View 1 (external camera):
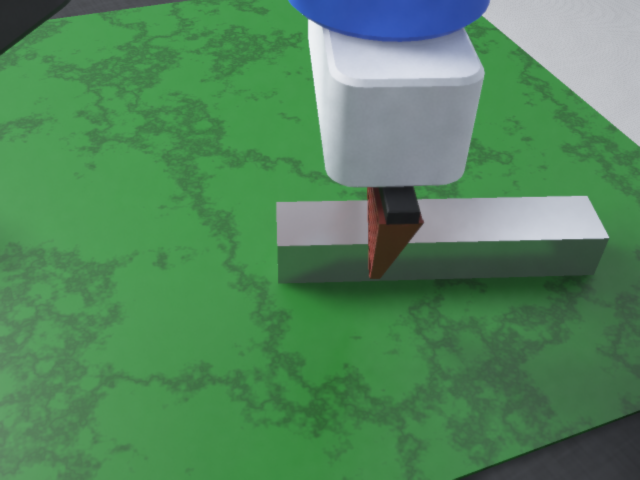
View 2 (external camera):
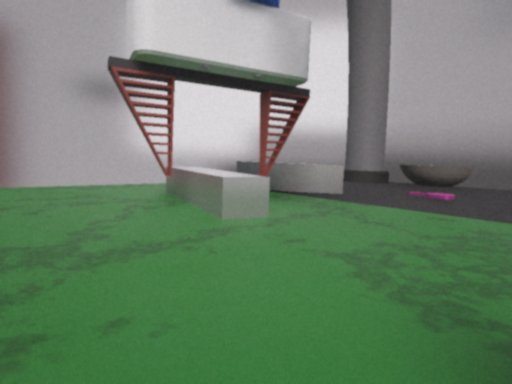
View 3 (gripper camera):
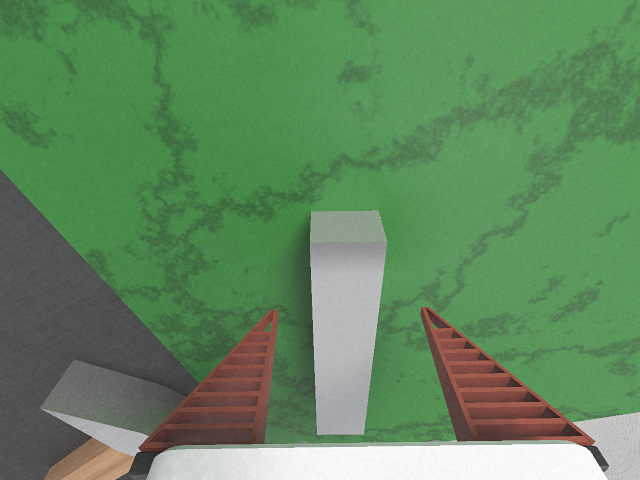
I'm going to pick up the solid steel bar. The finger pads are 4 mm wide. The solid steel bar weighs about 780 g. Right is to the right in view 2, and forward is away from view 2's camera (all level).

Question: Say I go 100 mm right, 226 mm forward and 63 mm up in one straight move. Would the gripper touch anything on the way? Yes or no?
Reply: No
